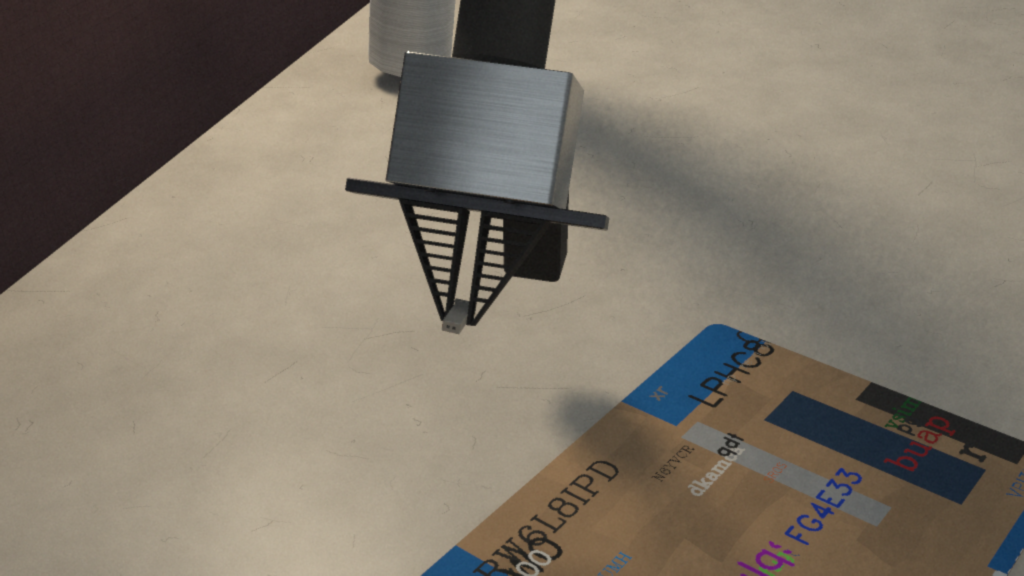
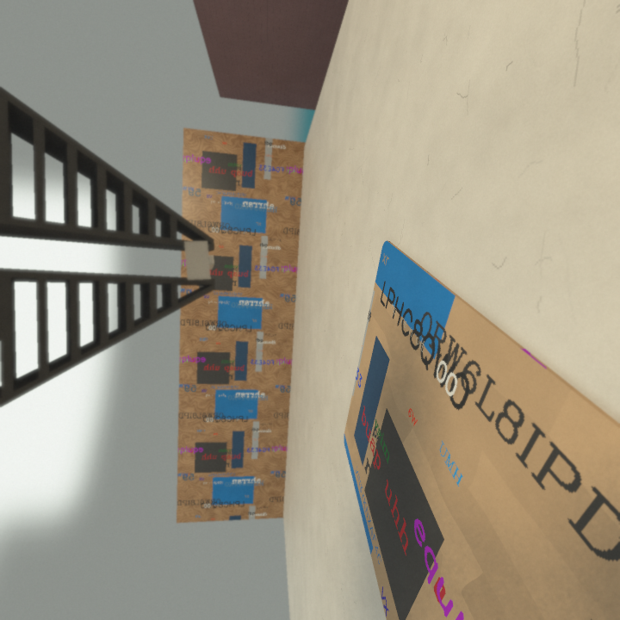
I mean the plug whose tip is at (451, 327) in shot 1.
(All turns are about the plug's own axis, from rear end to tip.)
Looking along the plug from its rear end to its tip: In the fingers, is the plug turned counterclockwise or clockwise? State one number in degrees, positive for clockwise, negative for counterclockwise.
-4

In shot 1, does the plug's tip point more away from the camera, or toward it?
Toward
